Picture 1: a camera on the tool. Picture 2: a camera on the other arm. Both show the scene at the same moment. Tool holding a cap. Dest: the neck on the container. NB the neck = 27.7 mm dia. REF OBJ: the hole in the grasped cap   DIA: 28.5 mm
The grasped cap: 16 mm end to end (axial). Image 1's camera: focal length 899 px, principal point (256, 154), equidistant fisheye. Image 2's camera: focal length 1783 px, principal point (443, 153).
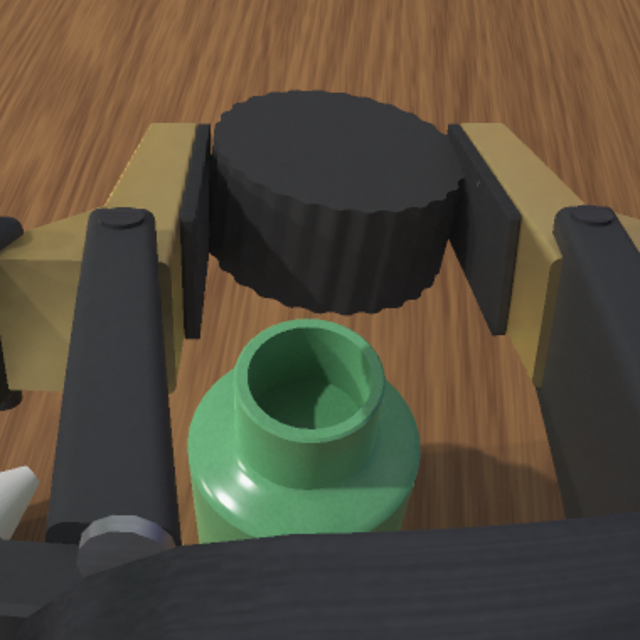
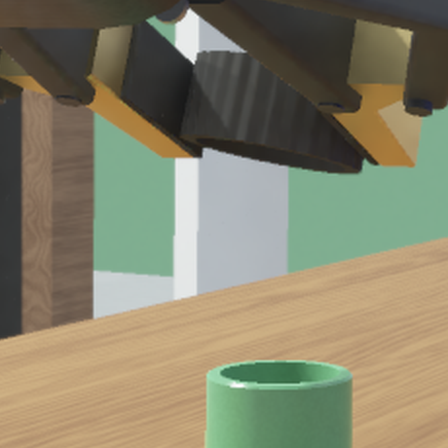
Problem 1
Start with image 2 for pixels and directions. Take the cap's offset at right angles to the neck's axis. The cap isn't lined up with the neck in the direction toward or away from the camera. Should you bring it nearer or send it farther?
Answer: Farther

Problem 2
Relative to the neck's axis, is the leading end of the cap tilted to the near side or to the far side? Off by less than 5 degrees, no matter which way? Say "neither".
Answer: near side

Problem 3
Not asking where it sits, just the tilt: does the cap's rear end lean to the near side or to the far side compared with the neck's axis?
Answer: far side

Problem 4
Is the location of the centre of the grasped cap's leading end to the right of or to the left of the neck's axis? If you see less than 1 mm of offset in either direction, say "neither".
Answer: left

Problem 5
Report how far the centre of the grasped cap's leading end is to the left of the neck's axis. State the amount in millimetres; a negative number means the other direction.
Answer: 2

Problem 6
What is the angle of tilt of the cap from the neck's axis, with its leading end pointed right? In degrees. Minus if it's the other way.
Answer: -11
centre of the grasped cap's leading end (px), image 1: (323, 240)
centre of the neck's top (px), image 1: (309, 376)
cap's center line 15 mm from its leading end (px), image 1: (340, 148)
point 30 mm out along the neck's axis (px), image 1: (318, 266)
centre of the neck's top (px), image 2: (279, 372)
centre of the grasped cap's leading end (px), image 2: (270, 155)
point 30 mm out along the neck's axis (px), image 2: (281, 215)
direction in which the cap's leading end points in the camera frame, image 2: [-0.19, 0.98, -0.11]
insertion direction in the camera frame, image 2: [-0.01, 1.00, 0.06]
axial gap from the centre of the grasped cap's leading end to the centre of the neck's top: 42 mm
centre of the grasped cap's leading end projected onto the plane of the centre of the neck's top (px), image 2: (268, 377)
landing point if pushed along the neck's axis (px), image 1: (310, 400)
